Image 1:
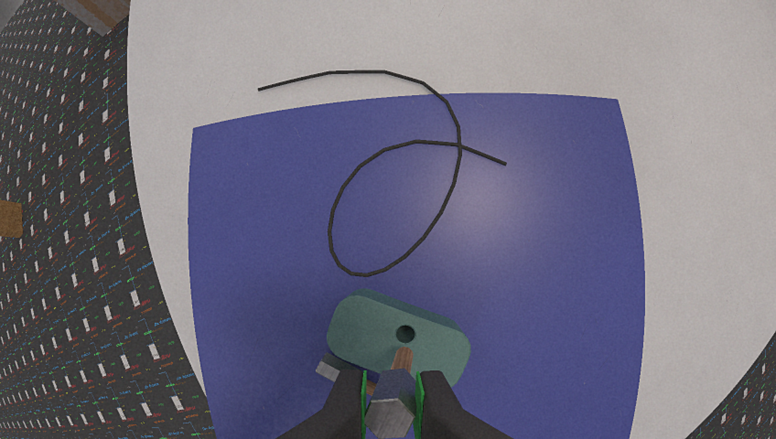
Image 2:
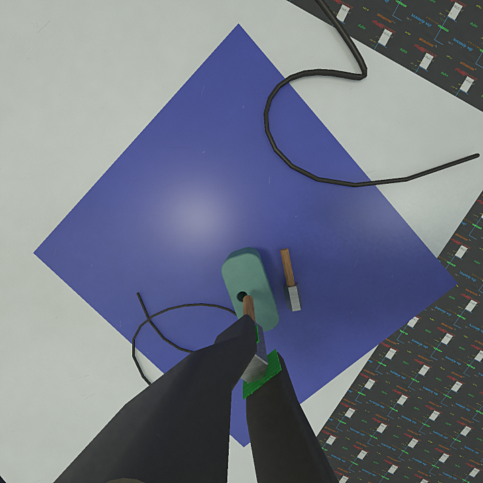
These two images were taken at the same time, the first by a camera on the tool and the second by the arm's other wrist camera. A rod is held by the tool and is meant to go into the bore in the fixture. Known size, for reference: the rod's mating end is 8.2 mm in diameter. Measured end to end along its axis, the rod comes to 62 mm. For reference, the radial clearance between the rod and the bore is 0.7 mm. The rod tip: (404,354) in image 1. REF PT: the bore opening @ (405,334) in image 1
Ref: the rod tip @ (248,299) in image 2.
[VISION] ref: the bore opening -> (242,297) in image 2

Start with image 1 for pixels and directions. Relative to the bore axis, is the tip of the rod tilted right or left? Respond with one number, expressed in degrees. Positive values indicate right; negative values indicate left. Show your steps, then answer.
Tip at (404,354)
50 mm back along its center line: (392,402)
If it were straight, that would be at (404,401)
The difference has a component of 11.7 px left
At about 3.12 px/mm, that's 11.7 / 3.12 = 3.7 mm
Its rear end leans asin(3.7 / 50) = 4° that way, so its tip points right
Answer: 4

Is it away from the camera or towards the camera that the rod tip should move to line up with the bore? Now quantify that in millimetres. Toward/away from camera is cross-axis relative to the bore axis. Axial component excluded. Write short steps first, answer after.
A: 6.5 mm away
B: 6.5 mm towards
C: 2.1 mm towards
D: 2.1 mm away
Image 1: tip at (404,354), bore at (405,334)
Image 2: tip at (248,299), bore at (242,297)
Let g be the gap along the axis, d the offset away from image 1's camera, and s the offset to the right in image 1
s ≈ -0.5 mm
In image 1 it looks 9.7 mm out along the axis: 0.26 g + 0.97 d + 0.01 s = 9.7
In image 2 it looks 1.5 mm out along the axis: 0.43 g - 0.67 d - 0.61 s = 1.5
Solving: g = 13.0 mm, d = 6.5 mm
Answer: B

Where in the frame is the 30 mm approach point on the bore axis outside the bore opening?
(405,352)

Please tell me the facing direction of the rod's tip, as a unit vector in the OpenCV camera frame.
[0.12, 0.09, 0.99]

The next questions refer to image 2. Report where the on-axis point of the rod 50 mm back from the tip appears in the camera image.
(250,349)

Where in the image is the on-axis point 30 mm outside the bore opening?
(240,315)

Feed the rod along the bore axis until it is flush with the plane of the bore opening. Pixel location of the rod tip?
(248,292)

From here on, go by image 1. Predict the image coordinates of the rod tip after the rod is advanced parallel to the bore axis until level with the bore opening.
(404,346)
